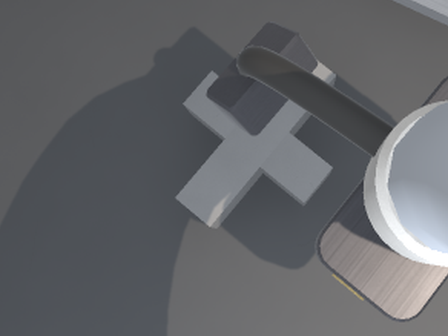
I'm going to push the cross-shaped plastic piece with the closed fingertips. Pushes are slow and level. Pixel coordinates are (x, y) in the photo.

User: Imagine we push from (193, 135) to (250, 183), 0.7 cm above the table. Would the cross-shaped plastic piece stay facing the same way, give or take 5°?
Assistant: No.
